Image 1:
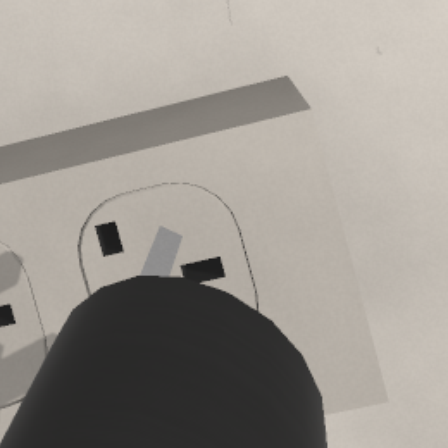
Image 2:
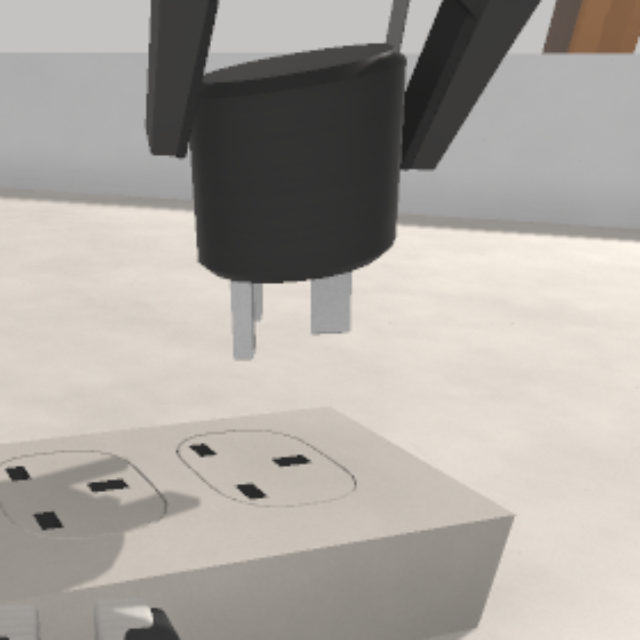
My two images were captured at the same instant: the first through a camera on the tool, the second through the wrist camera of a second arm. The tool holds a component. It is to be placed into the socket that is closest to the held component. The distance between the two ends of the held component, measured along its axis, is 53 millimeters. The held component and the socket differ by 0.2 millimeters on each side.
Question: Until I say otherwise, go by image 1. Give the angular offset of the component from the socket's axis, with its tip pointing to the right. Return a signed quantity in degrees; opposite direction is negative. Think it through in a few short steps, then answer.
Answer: Tip at (197, 326)
20 mm back along its center line: (176, 417)
If it were straight, that would be at (203, 412)
The difference has a component of 27.4 px to the left
At about 7.3 px/mm, that's 27.4 / 7.3 = 3.8 mm
Its tail end leans asin(3.8 / 20) = 11° that way, so its tip points to the right
So: 11

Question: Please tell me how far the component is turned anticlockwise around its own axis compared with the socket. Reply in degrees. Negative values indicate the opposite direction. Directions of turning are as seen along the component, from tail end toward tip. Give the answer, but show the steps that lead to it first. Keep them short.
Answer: Across its tip, its midline runs from (133, 295) to (263, 359)
Matched to the socket, that would run from (132, 333) to (266, 320)
So it's rolled about 35° clockwise
So: -35

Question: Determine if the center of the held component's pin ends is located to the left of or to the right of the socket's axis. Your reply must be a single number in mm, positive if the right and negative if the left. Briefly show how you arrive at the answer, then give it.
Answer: Tip at (197, 326), socket at (167, 279)
Gap along the axis ≈ 28.4 mm
Pushed straight in, it lands at (191, 245)
Its miss has a component of 25.1 px to the right
Scale that way ≈ 4.87 px/mm
Offset = 25.1 / 4.87 = 5.2 mm
So: 5.2

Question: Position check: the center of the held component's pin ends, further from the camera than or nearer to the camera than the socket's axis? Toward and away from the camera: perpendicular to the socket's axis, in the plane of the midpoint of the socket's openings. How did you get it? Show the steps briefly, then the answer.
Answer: Image 1: tip at (197, 326), socket at (167, 279)
Image 2: tip at (293, 333), socket at (262, 464)
Let g be the gap along the axis, d the offset away from image 1's camera, and s the offset to the right in image 1
s ≈ 5.2 mm
In image 1 it looks 7.0 mm out along the axis: 0.48 g + 0.88 d - 0.03 s = 7.0
In image 2 it looks 29.4 mm out along the axis: 0.91 g - 0.38 d + 0.15 s = 29.4
Solving: g = 28.4 mm, d = -7.3 mm
So: Nearer

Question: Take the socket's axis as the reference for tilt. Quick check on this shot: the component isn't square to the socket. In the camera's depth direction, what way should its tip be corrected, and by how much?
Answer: Away from the camera, 3°

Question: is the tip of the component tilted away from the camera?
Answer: no

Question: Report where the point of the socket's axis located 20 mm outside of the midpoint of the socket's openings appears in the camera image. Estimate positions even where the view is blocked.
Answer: (167, 337)

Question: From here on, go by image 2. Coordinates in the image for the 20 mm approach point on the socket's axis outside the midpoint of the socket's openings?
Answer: (276, 380)

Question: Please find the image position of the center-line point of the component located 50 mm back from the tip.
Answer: (291, 78)

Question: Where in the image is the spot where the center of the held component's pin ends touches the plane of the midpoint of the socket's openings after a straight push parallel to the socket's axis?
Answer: (274, 451)

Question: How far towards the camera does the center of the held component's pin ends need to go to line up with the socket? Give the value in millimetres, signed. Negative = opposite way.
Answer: 8.6

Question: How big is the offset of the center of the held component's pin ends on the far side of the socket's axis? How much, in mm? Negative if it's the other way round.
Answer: 8.6
